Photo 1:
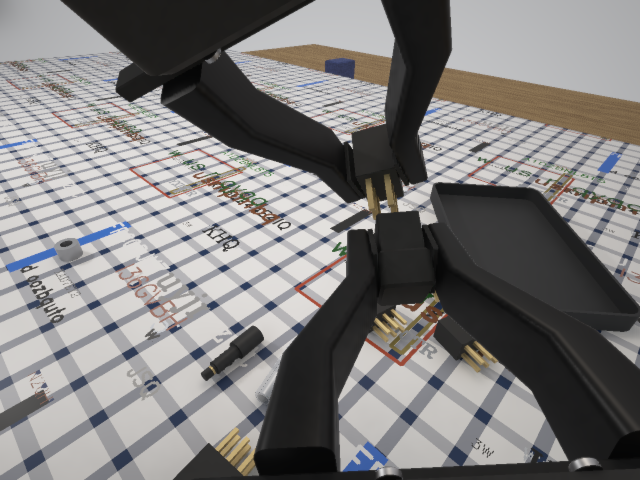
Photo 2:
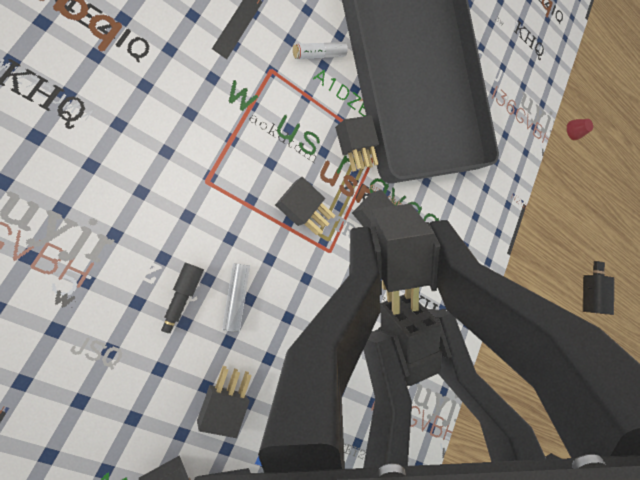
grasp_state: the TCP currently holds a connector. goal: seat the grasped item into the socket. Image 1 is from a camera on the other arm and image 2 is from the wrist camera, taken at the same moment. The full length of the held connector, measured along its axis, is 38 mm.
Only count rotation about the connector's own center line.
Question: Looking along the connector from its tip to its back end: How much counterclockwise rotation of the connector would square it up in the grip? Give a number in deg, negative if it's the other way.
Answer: 7.7

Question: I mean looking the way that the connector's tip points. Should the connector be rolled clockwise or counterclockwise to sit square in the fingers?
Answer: clockwise

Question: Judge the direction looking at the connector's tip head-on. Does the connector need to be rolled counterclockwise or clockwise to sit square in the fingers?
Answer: counterclockwise
